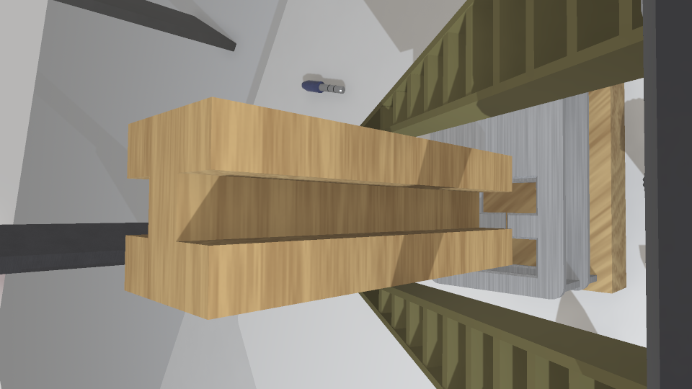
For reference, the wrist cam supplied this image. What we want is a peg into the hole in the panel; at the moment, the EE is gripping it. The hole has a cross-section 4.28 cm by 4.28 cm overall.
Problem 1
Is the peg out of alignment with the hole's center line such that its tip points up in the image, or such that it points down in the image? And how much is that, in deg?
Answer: 0.0 degrees
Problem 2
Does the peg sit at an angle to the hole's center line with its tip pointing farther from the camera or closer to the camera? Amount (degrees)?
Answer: 0.0 degrees
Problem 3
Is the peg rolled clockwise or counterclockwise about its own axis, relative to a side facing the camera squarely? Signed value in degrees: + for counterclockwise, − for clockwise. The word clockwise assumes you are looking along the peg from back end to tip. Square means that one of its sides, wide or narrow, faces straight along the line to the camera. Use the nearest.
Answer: 0.0
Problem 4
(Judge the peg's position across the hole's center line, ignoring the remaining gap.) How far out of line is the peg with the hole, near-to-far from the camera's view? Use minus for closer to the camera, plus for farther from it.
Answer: -7.4 mm
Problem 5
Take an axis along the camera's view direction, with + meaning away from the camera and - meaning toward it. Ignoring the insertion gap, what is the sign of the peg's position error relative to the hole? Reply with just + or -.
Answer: -
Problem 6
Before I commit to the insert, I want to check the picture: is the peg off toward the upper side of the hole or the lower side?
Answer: It's off toward the upper side in the picture.
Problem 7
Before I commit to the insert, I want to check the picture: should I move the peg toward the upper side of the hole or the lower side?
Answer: Move it toward the lower side in the picture.
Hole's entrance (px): (489, 225)
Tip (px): (463, 209)
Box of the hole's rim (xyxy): [449, 178, 535, 275]
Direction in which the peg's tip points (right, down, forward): [0.70, 0.03, 0.71]
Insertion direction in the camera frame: [0.70, 0.03, 0.71]
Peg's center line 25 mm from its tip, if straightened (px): (428, 209)
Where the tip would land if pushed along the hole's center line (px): (504, 210)
